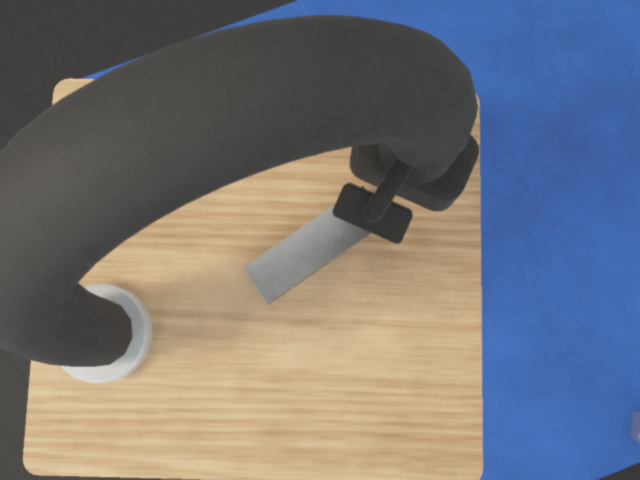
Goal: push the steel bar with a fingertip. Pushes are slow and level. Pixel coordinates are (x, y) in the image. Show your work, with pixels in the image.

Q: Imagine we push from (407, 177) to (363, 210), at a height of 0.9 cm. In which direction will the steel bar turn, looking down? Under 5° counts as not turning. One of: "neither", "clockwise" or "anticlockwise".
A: Center of mass: (316, 245)
The line of the push goes through the center of mass.
That leaves almost no lever to turn it.
Answer: neither
